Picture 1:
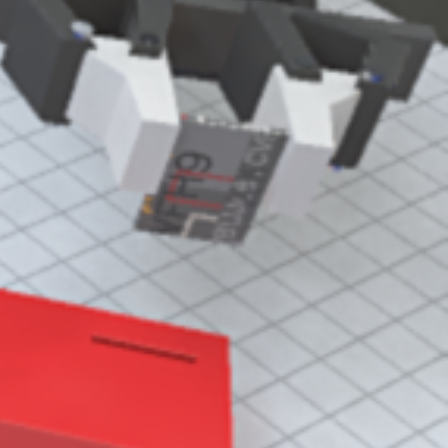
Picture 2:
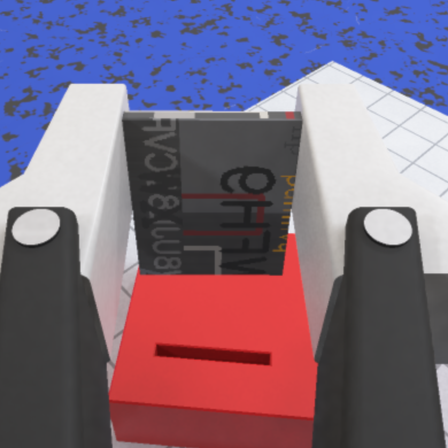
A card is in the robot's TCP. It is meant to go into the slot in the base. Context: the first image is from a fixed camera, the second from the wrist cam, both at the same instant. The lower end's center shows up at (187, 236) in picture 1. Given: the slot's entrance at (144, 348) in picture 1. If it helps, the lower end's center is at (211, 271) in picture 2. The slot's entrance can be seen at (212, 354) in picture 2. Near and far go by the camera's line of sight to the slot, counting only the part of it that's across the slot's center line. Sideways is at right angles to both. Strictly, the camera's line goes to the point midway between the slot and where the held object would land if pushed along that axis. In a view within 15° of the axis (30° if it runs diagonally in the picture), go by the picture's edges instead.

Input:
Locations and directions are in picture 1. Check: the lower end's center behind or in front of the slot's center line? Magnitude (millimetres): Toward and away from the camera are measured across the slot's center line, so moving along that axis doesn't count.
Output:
2.9 mm behind

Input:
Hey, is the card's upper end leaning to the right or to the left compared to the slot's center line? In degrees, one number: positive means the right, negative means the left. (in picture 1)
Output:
1

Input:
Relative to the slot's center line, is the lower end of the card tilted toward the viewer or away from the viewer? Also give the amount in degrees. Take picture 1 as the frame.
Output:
2 degrees away

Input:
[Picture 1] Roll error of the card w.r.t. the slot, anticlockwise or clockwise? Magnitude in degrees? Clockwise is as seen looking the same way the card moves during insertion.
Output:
5 degrees anticlockwise
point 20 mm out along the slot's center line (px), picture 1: (170, 284)
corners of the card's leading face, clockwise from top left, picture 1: (133, 225), (240, 241), (241, 247), (133, 230)
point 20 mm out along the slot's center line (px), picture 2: (212, 298)
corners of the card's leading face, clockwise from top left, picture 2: (141, 266), (281, 266), (282, 276), (139, 275)
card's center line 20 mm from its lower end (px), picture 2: (211, 182)
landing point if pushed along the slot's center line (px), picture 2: (211, 367)
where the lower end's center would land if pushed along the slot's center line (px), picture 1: (145, 341)

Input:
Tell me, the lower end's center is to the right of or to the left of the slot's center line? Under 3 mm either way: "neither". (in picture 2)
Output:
neither

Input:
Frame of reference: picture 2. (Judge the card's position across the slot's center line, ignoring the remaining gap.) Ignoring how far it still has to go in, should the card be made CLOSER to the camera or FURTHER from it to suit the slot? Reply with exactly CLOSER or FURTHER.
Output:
FURTHER
